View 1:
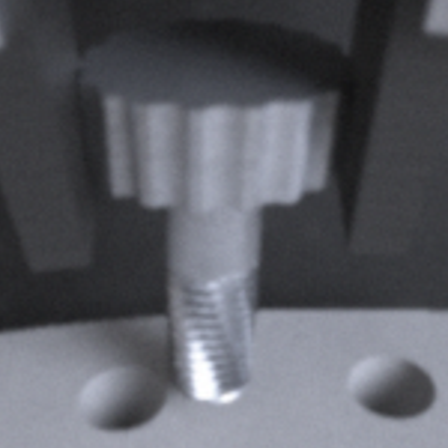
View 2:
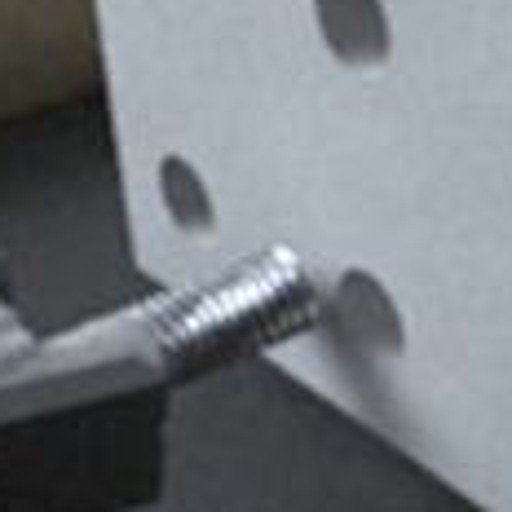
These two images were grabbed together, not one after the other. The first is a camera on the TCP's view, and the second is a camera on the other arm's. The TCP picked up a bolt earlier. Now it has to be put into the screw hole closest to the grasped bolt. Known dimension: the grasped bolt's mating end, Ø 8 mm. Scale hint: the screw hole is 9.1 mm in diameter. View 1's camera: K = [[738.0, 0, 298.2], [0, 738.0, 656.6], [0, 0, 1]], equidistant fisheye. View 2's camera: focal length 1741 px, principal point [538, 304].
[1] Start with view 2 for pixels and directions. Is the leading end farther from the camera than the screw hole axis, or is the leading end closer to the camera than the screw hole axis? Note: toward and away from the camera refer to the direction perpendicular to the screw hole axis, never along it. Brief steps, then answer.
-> View 2: leading end at [293, 289], screw hole at [370, 317]
View 1: leading end at [210, 376], screw hole at [122, 397]
Let g be the gap along the axis, d the offset away from view 2's camera, and s the offset downward in view 2
s ≈ -5.0 mm
In view 2 it looks 4.8 mm out along the axis: 0.87 g + 0.5 d + 0.01 s = 4.8
In view 1 it looks 8.8 mm across the axis (right is positive): 0.88 d - 0.47 s = 8.8
Solving: g = 1.4 mm, d = 7.3 mm
So: farther
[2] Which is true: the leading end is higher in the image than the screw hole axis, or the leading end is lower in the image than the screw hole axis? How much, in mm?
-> 5.0 mm higher
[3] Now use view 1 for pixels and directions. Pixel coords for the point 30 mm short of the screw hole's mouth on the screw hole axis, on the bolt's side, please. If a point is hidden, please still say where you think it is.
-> [73, 126]
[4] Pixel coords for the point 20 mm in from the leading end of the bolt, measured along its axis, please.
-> [212, 206]
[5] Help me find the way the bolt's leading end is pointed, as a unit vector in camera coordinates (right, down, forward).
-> [-0.09, 0.39, 0.92]
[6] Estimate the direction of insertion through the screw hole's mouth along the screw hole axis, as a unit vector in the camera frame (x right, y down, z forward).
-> [-0.05, 0.39, 0.92]
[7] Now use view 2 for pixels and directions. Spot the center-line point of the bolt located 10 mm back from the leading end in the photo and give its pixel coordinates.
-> [194, 332]
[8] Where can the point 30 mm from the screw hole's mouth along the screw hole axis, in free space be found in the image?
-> [54, 475]
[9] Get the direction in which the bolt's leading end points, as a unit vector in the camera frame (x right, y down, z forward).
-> [0.75, -0.36, 0.55]
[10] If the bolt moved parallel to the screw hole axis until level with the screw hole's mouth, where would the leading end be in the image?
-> [306, 283]
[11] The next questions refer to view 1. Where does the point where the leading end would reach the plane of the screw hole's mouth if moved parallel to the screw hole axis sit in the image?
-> [211, 386]
